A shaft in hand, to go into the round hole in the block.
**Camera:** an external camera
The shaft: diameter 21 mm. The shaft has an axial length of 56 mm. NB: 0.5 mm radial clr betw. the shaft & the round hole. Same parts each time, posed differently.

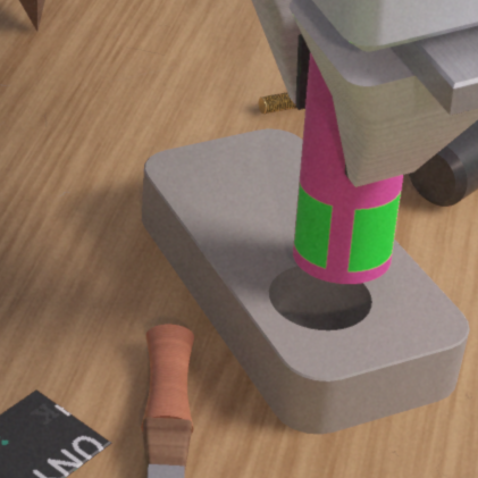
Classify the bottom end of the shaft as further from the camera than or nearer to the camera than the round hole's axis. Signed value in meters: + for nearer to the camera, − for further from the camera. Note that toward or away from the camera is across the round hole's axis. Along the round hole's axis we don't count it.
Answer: -0.0073
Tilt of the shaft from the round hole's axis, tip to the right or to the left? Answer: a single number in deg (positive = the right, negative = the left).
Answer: 2
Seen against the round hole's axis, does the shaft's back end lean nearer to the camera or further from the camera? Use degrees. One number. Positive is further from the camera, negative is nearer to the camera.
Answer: 3
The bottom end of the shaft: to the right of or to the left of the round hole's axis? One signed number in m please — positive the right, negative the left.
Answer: 0.0032
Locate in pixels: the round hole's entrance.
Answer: (320, 296)
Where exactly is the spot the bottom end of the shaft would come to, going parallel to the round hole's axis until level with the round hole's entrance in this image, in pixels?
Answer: (338, 277)

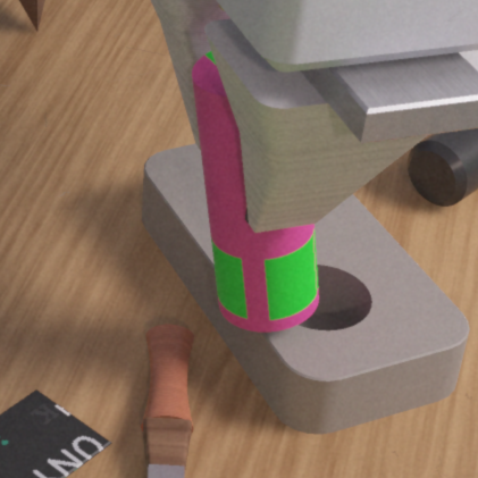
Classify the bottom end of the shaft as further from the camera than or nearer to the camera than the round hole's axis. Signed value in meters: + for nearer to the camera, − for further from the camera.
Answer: 0.0066
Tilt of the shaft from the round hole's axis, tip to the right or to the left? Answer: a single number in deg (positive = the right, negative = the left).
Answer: 9
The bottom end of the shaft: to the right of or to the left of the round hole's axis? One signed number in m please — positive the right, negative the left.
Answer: -0.0107
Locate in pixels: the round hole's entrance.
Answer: (320, 296)
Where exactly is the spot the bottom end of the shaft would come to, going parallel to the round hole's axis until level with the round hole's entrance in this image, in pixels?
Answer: (267, 309)

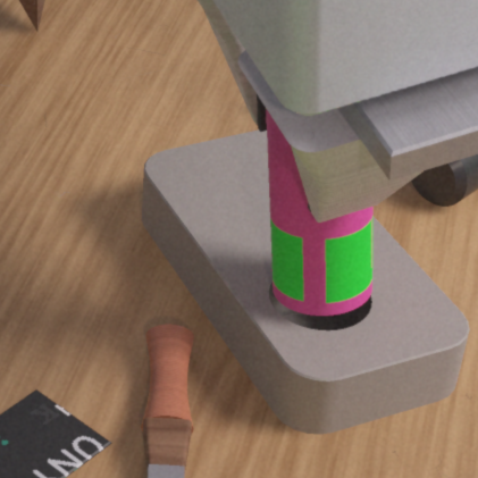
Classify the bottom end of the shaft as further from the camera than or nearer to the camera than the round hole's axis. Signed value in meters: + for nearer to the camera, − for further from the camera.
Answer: -0.0001
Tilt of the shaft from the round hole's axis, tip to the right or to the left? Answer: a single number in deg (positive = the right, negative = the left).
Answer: 8
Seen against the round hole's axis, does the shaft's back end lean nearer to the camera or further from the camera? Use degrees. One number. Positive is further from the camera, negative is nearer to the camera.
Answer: 4
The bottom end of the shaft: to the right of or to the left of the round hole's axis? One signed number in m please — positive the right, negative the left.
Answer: 0.0001
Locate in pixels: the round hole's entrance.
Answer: (320, 296)
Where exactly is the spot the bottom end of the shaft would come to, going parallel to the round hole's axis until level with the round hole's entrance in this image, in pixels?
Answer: (320, 296)

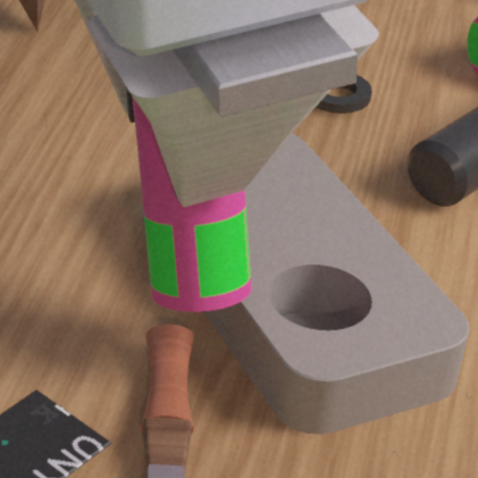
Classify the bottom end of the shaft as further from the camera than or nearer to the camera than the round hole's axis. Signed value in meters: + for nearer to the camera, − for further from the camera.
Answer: 0.0079
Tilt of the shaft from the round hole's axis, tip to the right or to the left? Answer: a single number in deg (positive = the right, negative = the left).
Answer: 9
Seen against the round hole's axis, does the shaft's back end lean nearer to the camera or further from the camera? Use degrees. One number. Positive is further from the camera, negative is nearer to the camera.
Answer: 16
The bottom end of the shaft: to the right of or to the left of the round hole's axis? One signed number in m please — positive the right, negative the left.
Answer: -0.0250
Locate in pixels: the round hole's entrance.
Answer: (320, 296)
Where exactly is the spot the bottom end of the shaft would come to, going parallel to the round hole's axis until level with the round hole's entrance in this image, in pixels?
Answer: (200, 306)

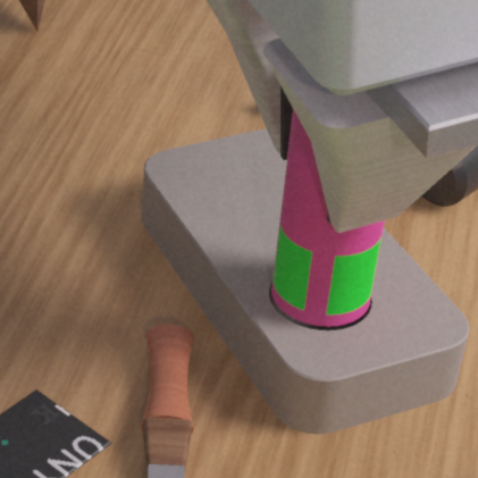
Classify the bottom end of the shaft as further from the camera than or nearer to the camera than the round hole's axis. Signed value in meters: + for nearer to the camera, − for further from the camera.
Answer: 0.0000
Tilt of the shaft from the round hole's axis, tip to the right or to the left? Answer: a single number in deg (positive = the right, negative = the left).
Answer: 0
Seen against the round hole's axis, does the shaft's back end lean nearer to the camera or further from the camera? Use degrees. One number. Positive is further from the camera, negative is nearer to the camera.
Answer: 0
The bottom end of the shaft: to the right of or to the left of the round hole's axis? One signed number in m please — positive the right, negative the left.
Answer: 0.0000
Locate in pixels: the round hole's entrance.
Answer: (320, 296)
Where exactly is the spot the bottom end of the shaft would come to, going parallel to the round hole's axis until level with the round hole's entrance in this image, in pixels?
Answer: (320, 296)

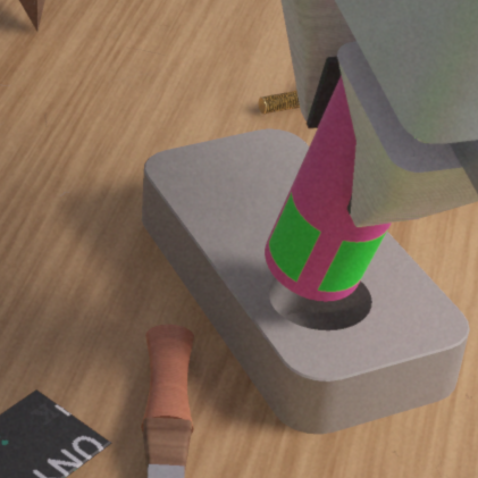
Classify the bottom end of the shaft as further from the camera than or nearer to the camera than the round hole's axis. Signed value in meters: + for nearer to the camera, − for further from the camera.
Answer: 0.0012
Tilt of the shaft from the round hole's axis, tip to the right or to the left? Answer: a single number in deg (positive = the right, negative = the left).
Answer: -13
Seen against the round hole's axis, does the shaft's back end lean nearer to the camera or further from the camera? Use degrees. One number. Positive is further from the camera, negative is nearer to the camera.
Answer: -8
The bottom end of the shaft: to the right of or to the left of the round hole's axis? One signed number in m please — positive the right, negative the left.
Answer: -0.0026
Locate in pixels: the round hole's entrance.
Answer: (320, 296)
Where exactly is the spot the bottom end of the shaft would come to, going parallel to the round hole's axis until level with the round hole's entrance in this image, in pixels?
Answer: (307, 298)

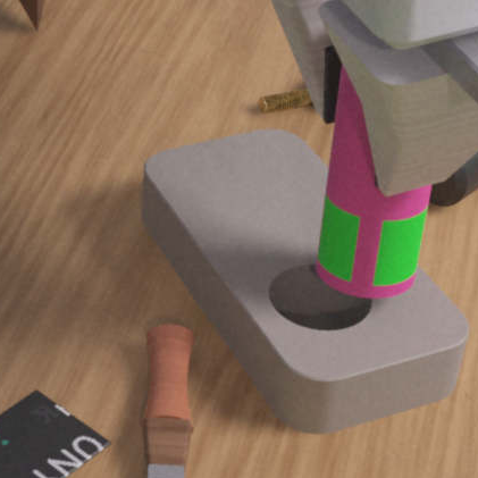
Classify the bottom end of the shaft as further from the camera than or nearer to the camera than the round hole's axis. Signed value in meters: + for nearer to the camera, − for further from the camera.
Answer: -0.0046
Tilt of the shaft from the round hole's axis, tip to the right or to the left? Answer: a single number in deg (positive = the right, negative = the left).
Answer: 1
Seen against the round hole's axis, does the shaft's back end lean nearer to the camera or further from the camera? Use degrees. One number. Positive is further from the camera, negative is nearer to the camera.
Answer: 6
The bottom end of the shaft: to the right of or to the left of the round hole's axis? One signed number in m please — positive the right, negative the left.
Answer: 0.0085
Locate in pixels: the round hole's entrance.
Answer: (320, 296)
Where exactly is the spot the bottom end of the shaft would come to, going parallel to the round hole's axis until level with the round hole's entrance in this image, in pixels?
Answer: (361, 289)

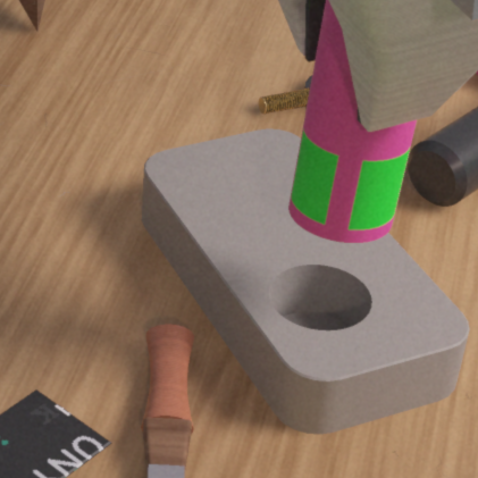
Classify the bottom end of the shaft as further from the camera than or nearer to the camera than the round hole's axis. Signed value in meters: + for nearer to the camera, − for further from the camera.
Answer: 0.0025
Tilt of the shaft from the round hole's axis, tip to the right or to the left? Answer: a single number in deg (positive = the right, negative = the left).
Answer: -3
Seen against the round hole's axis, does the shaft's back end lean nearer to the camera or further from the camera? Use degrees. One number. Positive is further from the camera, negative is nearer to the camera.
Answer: 5
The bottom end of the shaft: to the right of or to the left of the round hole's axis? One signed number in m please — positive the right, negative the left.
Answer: 0.0015
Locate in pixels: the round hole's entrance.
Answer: (320, 296)
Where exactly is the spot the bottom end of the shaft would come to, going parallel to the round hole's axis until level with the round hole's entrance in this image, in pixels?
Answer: (326, 304)
